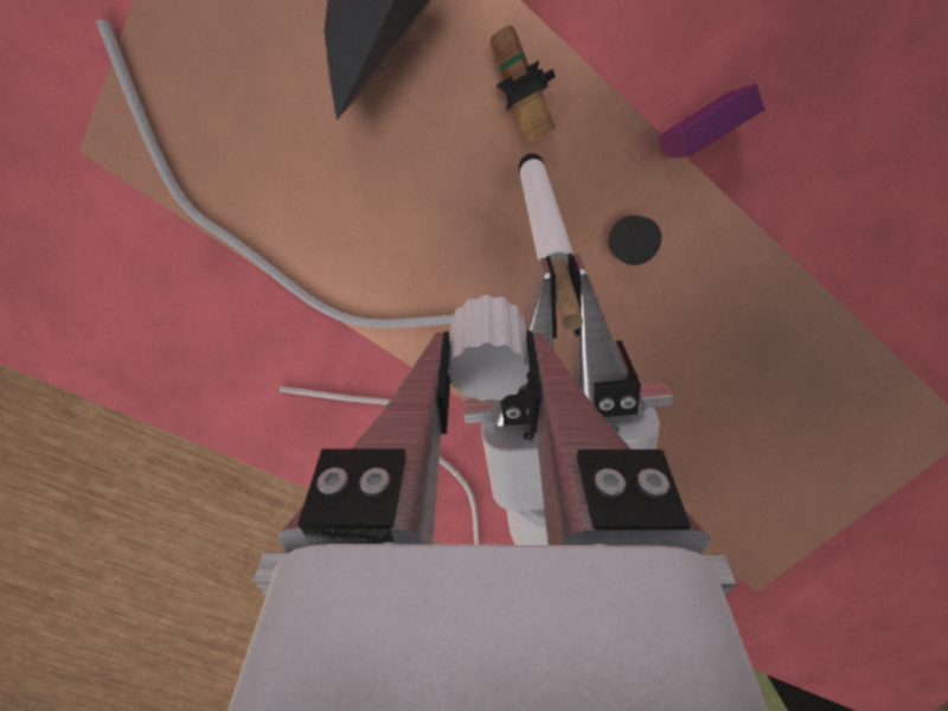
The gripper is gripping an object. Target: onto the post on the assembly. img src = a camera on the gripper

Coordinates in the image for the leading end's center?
[487, 325]
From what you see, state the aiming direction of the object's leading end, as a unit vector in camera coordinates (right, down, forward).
[0.01, -0.68, 0.74]
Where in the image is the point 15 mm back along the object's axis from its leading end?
[488, 357]
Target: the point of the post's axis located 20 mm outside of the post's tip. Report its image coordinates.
[584, 366]
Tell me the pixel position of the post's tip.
[572, 322]
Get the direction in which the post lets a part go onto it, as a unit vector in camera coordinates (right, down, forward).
[0.00, -0.68, 0.74]
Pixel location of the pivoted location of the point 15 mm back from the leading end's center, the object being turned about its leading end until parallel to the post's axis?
[489, 357]
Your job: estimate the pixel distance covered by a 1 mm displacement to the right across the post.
3.2
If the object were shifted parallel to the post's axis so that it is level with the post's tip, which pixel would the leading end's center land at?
[487, 323]
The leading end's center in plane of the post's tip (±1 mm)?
Yes
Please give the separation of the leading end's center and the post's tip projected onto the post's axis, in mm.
0.8
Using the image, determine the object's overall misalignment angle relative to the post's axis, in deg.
1
